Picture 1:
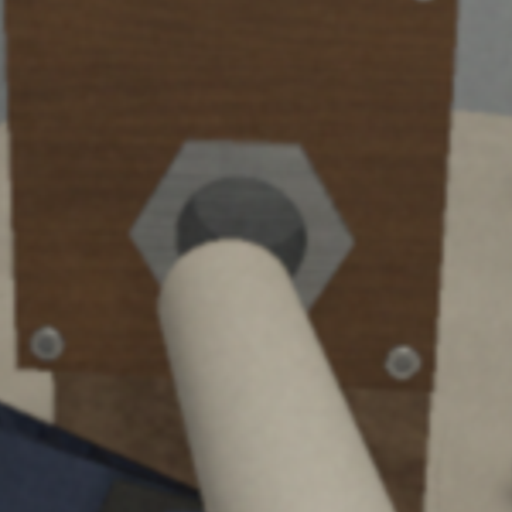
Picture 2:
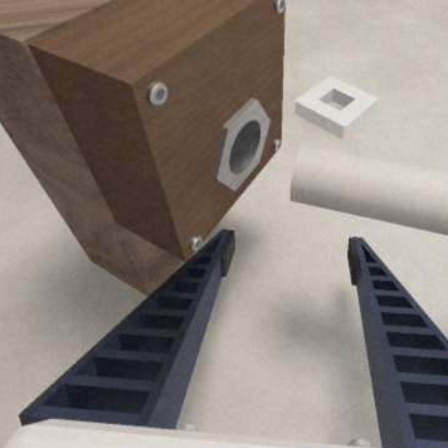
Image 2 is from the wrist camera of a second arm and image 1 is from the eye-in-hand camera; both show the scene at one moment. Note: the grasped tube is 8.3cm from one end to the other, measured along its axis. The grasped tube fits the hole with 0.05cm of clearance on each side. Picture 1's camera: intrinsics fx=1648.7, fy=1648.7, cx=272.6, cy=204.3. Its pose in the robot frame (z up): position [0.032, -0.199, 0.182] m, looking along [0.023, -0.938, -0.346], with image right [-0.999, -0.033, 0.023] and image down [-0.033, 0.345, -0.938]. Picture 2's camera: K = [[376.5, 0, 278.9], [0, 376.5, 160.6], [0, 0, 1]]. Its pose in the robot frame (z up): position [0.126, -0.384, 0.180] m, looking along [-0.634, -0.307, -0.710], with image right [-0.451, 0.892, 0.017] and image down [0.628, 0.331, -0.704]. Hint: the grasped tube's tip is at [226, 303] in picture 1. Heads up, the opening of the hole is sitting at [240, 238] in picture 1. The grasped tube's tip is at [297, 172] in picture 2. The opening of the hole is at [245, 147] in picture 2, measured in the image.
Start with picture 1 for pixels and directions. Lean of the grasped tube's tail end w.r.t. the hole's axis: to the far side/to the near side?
near side
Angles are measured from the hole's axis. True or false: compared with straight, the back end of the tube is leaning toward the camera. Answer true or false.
true
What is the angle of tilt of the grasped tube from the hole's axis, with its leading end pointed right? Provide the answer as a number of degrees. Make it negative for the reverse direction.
-13
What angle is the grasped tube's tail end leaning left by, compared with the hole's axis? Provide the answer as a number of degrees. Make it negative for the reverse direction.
-13
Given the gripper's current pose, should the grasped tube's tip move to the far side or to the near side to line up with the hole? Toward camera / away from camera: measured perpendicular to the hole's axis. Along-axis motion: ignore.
near side
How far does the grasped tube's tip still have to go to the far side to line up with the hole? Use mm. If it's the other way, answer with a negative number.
-2
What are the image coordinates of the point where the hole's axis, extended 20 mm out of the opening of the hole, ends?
[228, 288]
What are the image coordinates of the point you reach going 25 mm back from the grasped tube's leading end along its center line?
[251, 377]
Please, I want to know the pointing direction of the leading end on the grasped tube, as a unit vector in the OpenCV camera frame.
[-0.16, -0.33, 0.93]
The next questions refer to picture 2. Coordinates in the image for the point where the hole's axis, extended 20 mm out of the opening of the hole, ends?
[295, 167]
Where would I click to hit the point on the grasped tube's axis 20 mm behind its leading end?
[355, 184]
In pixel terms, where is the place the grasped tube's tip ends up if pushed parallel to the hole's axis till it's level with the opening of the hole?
[245, 151]
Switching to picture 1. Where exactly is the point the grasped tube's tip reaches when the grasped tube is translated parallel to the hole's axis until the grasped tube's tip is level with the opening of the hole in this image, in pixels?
[239, 250]
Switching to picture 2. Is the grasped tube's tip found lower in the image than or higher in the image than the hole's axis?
lower
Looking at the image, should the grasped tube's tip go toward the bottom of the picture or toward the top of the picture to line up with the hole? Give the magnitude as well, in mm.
1 mm up
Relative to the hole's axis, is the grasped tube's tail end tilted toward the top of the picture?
yes
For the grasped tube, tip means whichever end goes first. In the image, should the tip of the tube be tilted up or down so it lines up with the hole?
up
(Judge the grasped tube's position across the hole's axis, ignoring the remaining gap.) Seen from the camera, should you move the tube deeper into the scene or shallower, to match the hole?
Shallower
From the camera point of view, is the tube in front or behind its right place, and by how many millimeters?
Behind, 1 mm
